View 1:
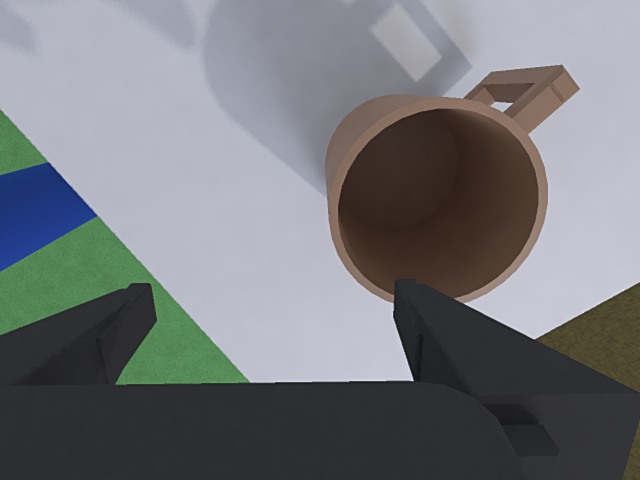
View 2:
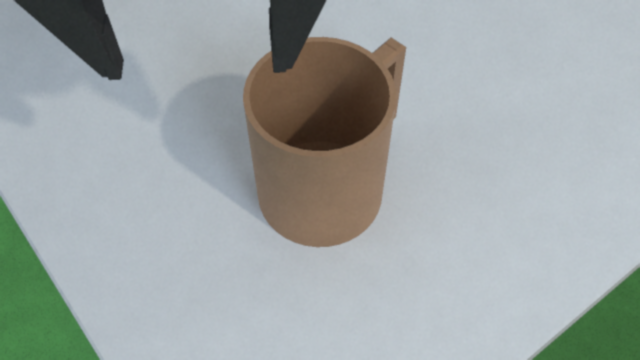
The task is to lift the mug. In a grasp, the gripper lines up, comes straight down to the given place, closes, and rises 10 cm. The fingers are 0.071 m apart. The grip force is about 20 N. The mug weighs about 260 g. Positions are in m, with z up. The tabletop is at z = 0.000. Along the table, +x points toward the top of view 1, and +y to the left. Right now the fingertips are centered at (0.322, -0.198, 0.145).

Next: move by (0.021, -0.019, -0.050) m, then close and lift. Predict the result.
It's held firmly, and lifts cleanly.

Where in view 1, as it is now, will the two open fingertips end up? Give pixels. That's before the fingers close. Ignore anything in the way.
(243, 194) and (424, 192)

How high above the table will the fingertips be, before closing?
0.094 m

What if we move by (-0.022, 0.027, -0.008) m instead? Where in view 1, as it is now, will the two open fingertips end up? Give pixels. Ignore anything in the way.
(92, 349) and (305, 346)

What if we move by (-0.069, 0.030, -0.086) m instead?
(174, 340) and (304, 338)

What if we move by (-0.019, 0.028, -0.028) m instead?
(113, 311) and (302, 309)

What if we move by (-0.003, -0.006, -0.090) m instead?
(233, 222) and (375, 220)

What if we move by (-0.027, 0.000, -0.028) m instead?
(191, 330) and (377, 328)

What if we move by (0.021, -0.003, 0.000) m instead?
(155, 236) and (408, 232)

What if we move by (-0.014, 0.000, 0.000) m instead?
(160, 343) and (390, 340)
